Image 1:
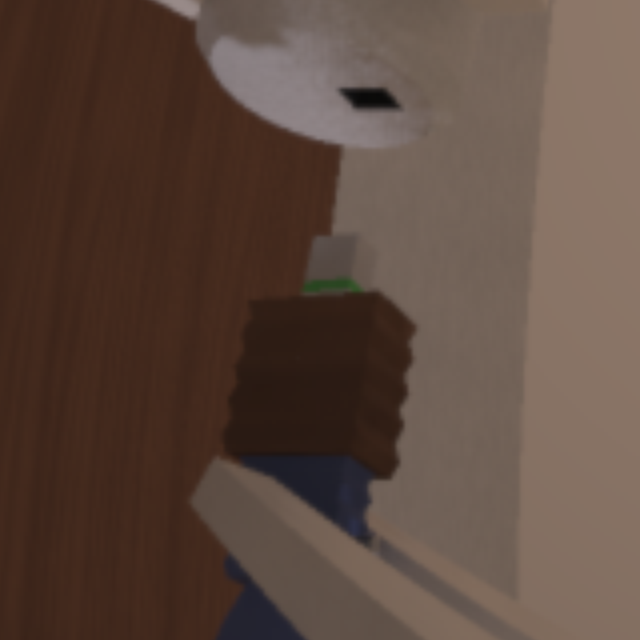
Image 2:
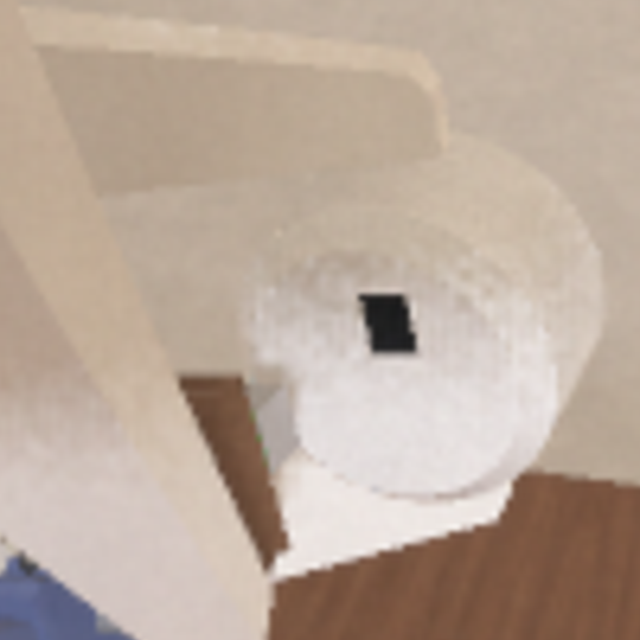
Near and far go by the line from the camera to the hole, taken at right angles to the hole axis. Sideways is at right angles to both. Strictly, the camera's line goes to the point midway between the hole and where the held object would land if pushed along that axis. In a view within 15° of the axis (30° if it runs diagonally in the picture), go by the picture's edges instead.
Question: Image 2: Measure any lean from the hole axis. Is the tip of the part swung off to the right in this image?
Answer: Yes.

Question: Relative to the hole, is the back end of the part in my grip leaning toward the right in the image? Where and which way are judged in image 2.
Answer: No

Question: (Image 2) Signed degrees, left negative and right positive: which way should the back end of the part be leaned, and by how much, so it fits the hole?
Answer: +7°

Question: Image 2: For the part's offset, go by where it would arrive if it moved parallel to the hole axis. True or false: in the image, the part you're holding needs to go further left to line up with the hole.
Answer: False

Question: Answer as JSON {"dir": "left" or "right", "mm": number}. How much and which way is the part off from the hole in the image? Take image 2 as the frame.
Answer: {"dir": "left", "mm": 3.5}
